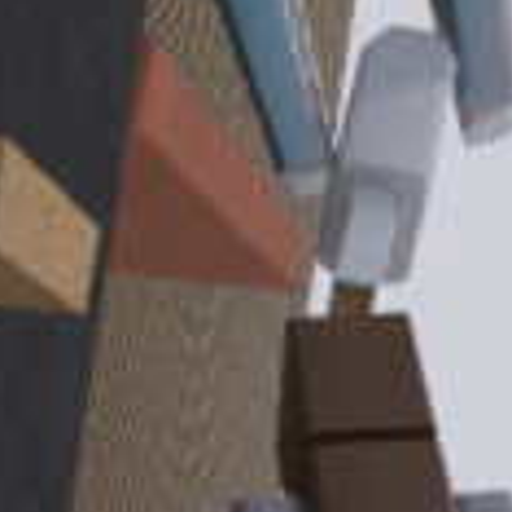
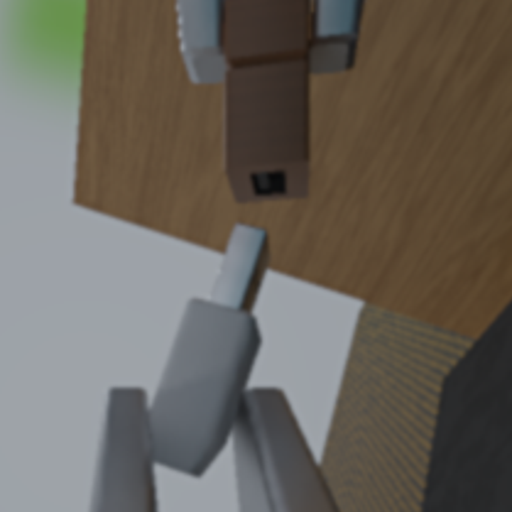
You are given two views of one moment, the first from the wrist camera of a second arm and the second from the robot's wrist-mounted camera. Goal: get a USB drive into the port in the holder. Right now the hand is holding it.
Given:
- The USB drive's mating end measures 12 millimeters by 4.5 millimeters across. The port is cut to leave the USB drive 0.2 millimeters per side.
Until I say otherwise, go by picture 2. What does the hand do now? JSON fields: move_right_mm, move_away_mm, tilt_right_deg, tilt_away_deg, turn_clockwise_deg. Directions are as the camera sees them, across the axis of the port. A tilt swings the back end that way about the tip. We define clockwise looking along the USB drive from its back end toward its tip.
{"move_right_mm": 2.0, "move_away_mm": 0.0, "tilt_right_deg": 18, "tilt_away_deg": 7, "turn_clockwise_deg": 2}
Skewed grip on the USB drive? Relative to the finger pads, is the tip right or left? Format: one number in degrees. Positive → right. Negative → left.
+19.1
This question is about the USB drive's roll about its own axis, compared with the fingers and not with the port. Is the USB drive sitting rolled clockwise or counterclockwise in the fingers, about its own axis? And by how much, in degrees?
18.5° counterclockwise
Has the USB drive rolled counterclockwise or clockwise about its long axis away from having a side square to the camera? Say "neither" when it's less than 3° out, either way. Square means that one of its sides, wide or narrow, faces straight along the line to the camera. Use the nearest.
Counterclockwise
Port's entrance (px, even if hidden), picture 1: [339, 387]
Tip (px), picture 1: [348, 323]
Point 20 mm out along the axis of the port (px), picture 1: [311, 241]
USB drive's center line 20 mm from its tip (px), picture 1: [384, 171]
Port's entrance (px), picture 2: [269, 184]
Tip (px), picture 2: [254, 240]
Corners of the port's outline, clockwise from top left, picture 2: [249, 173], [285, 169], [287, 194], [254, 196]
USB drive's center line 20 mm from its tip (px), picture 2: [209, 370]
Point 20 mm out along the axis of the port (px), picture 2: [268, 322]
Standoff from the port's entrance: 8 mm
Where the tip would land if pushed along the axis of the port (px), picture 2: [254, 185]
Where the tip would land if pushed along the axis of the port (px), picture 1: [361, 385]
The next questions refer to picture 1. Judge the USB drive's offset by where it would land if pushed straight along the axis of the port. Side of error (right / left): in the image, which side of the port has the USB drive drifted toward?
Right
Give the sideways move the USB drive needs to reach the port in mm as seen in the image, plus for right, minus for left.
-2 mm
